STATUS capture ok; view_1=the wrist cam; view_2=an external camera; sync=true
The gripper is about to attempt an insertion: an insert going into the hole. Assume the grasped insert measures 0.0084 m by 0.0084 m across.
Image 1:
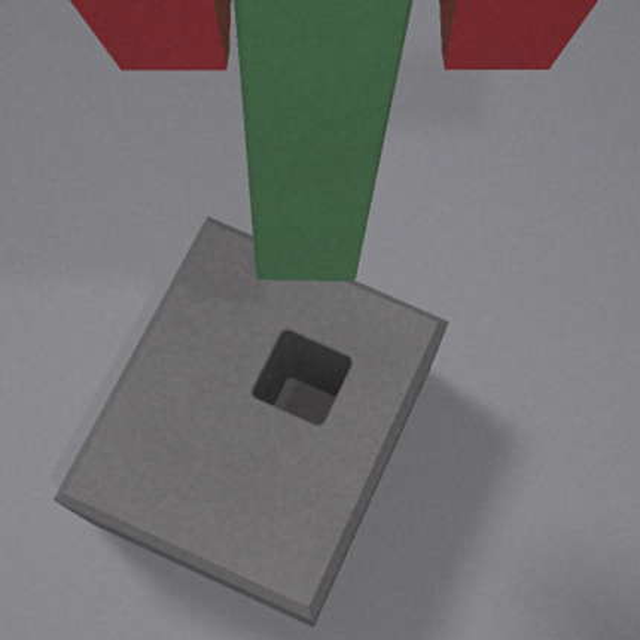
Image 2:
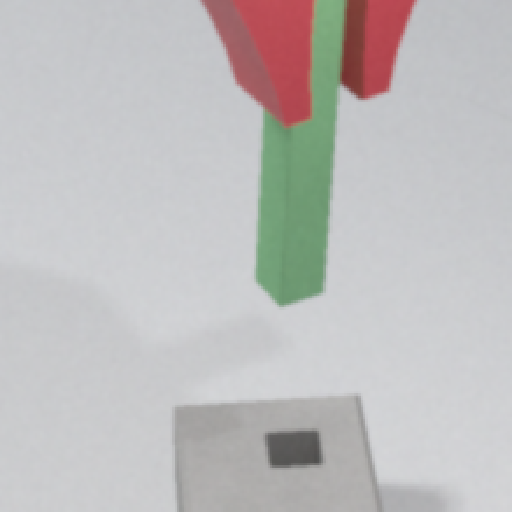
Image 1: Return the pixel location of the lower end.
(306, 233)
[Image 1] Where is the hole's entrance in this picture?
(302, 376)
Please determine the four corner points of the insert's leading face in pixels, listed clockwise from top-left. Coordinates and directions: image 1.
(257, 186), (355, 189), (356, 281), (255, 279)
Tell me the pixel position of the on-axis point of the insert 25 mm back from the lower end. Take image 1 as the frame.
(316, 63)
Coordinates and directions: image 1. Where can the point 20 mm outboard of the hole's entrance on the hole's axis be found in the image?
(300, 316)
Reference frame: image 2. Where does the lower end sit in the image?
(289, 285)
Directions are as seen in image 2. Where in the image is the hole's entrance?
(294, 447)
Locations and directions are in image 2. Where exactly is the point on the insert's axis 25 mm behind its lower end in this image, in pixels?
(297, 157)
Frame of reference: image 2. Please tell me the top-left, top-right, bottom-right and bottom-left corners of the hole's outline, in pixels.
(264, 432), (318, 428), (324, 463), (270, 467)
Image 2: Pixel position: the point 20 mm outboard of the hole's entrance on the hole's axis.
(295, 354)
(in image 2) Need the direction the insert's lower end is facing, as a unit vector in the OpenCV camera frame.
[-0.07, 0.78, 0.62]
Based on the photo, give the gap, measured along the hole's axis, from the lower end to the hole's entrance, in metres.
0.0316 m
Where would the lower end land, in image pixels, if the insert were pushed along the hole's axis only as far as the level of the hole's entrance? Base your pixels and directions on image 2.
(288, 436)
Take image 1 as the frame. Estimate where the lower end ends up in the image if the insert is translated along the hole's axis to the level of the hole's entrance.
(308, 351)
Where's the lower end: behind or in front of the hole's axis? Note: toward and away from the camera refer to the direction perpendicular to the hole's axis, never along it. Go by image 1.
behind
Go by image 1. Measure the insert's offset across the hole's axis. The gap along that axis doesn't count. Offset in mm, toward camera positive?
-3.1 mm
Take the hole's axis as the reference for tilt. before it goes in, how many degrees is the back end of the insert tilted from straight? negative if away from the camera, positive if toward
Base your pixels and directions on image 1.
+2°
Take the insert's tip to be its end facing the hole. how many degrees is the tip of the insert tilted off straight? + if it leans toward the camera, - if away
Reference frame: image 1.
-2°
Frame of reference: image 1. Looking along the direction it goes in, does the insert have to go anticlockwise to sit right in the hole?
No
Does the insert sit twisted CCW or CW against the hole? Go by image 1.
It sits twisted 25° CCW.
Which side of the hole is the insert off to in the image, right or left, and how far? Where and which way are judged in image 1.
Right, 0.7 mm
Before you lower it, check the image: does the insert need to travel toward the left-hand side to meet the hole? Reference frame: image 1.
Yes
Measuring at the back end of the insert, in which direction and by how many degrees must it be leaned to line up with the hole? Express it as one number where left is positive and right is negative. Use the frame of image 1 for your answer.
+2°
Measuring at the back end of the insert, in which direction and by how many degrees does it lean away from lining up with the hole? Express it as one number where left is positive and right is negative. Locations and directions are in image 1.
-2°
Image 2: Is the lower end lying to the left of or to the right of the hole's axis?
left
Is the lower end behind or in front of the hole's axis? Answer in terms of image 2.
behind
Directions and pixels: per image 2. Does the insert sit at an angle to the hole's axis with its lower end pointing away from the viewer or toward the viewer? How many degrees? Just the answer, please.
away, 1°
